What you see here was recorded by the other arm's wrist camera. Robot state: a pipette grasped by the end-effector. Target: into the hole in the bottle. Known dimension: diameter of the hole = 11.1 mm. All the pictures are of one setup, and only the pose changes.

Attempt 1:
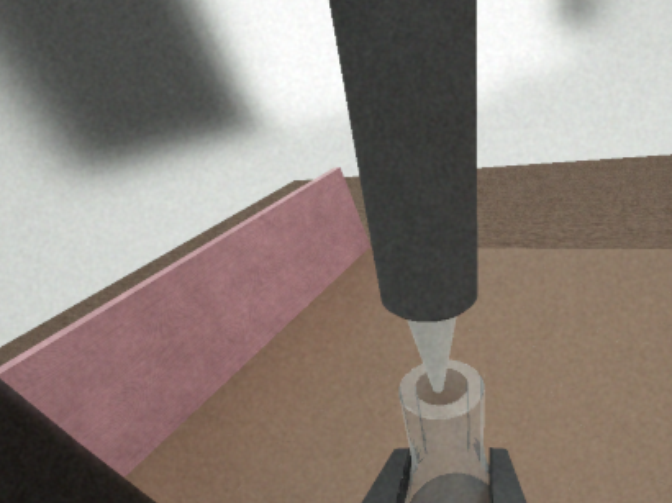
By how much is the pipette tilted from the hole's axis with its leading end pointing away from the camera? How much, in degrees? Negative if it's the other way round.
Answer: -3

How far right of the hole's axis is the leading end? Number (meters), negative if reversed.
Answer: -0.0008
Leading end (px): [438, 389]
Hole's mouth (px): [441, 385]
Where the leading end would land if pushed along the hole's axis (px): [438, 396]

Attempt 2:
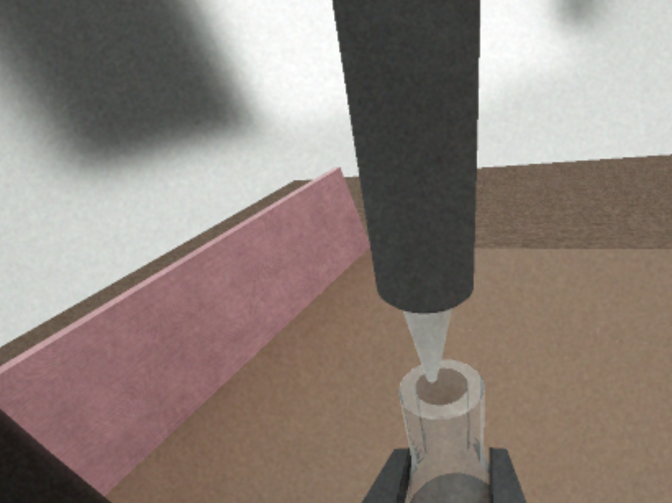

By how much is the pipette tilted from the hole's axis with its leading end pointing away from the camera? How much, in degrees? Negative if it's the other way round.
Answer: 0

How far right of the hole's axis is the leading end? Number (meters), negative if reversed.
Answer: -0.0018
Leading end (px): [432, 379]
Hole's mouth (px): [441, 385]
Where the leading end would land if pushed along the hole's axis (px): [433, 390]

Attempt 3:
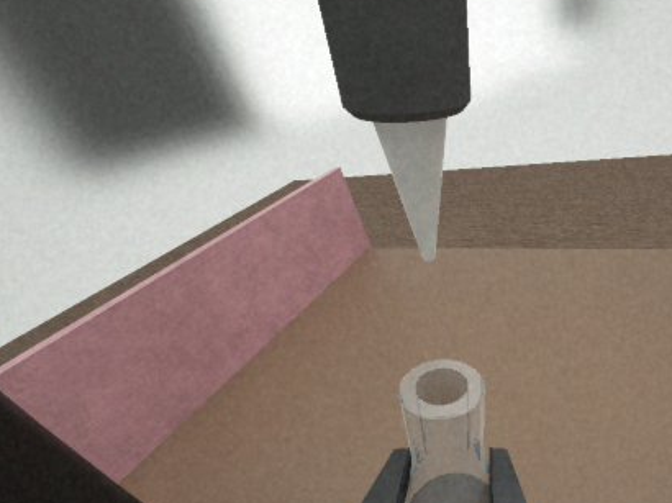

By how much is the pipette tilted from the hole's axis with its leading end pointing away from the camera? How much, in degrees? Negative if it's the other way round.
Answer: 1

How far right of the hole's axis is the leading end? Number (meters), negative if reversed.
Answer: -0.0001
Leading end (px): [429, 258]
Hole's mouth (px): [441, 385]
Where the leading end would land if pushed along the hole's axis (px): [441, 385]

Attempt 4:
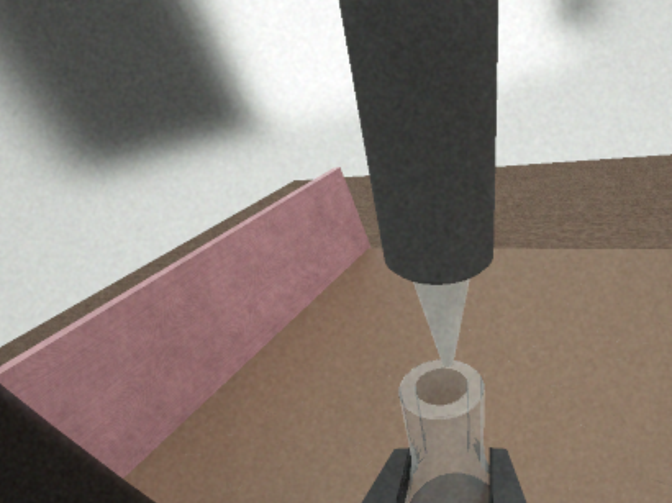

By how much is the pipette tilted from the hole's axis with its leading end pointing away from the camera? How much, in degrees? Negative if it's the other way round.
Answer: 0

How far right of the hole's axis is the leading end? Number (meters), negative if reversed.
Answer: 0.0016
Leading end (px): [447, 363]
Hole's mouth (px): [441, 385]
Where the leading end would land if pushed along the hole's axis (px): [450, 403]
